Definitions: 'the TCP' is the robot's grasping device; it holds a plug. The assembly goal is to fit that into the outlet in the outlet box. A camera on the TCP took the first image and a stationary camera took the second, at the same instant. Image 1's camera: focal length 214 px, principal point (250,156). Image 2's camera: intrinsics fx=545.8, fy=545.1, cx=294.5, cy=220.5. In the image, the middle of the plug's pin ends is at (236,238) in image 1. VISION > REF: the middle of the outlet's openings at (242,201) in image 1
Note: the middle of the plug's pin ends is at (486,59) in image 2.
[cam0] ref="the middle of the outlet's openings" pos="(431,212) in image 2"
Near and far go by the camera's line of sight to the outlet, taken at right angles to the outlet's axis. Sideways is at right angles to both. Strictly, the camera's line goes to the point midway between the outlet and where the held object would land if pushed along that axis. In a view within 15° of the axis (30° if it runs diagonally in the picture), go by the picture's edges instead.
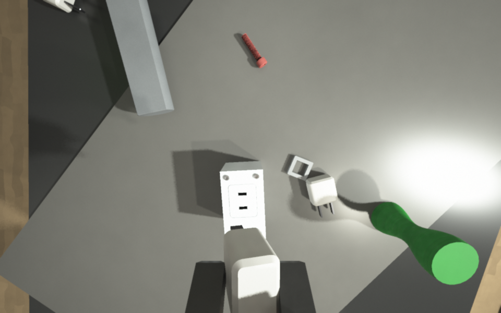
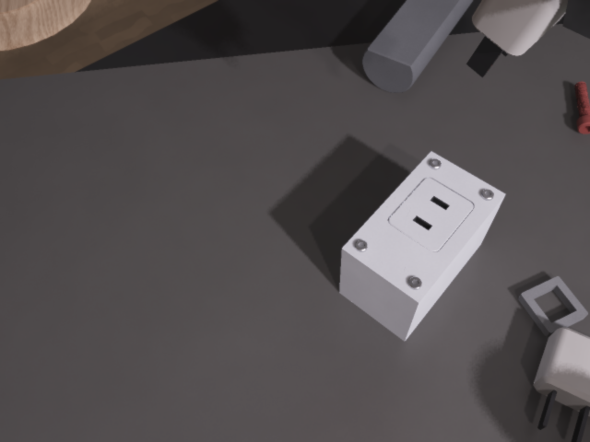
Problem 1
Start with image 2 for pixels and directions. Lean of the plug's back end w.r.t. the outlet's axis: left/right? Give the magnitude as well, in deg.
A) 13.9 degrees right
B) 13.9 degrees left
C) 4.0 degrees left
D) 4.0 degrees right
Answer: A
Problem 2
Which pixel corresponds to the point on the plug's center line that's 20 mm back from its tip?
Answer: (522,9)
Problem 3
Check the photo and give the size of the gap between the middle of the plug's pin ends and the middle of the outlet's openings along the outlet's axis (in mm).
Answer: 75.3 mm
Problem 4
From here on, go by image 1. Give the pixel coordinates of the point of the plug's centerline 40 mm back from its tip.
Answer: (256,293)
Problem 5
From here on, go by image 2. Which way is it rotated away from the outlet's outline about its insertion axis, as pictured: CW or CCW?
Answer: CW
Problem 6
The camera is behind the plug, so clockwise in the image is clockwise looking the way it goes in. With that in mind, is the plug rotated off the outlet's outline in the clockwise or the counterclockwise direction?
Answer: It's rotated off in the clockwise direction.
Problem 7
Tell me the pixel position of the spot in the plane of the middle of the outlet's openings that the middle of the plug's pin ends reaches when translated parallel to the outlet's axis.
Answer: (441,199)
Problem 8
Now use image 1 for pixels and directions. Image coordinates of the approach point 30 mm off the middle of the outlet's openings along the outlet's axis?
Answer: (241,215)
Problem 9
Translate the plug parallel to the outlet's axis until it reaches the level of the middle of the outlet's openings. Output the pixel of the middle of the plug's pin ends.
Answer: (241,192)
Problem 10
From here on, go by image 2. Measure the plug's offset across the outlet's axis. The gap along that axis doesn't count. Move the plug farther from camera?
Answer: No
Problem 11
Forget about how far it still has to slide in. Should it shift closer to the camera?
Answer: Yes
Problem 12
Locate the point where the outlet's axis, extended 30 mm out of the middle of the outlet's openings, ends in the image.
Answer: (444,168)
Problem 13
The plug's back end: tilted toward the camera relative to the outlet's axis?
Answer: yes
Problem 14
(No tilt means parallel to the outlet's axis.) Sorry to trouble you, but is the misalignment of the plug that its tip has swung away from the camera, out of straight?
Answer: Yes
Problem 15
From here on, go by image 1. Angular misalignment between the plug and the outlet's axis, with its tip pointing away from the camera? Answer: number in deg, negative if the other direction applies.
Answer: 4.4
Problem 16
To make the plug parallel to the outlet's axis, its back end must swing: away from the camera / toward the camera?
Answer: away
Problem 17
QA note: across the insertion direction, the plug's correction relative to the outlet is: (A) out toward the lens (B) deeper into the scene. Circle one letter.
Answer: B
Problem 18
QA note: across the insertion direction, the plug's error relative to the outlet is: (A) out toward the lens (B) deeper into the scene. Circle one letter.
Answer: A
